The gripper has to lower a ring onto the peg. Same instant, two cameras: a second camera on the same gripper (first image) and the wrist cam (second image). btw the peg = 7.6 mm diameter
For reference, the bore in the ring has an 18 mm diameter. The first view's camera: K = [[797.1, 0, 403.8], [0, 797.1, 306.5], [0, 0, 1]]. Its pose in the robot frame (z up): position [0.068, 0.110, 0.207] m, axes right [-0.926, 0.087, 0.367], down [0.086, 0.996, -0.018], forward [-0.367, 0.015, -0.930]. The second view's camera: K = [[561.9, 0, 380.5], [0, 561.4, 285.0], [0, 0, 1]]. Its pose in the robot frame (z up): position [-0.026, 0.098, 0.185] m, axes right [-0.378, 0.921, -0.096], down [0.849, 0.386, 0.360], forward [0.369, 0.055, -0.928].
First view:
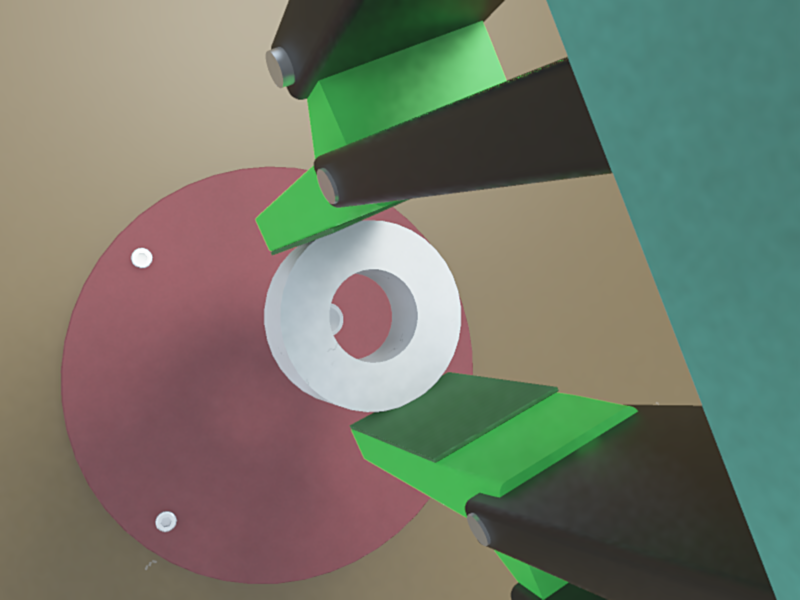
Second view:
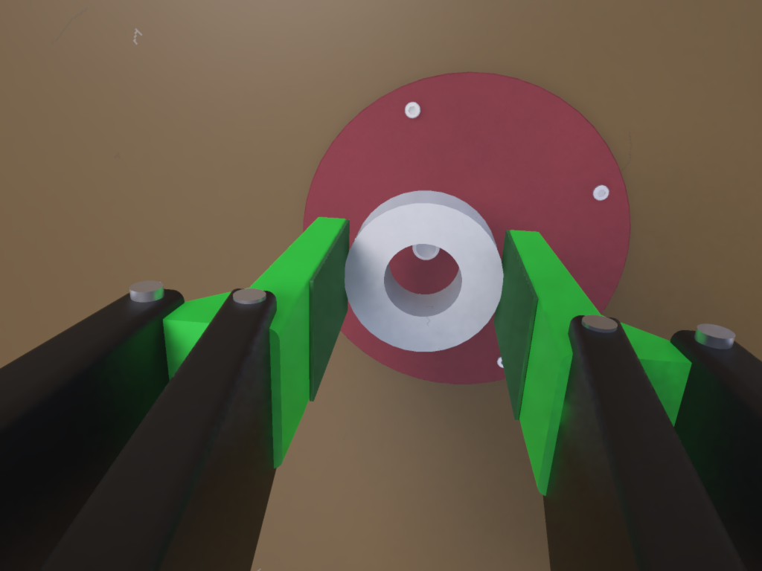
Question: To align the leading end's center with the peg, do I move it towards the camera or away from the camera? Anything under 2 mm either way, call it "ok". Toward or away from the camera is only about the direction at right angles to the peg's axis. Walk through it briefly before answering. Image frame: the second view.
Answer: The second view: leading end at [424, 261], peg at [425, 248]
The first view: leading end at [351, 316], peg at [328, 319]
Let g be the gap along the axis, d the offset away from the second view's camera, and s the offset to the right in the second view
s ≈ -0.2 mm
In the second view it looks 3.5 mm out along the axis: 0.3 g + 0.95 d = 3.5
In the first view it looks 4.8 mm out along the axis: 0.28 g - 0.87 d + 0.4 s = 4.8
Solving: g = 14.6 mm, d = -0.9 mm
Final answer: ok
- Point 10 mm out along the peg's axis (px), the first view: [341, 319]
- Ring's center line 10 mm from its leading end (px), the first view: [367, 316]
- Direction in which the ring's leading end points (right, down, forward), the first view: [-0.37, 0.02, 0.93]
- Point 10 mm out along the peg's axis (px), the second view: [425, 259]
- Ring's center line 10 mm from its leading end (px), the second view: [423, 275]
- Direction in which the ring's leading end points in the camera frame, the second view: [0.10, -0.36, 0.93]
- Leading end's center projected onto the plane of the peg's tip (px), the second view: [425, 244]
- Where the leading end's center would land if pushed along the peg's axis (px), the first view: [331, 316]
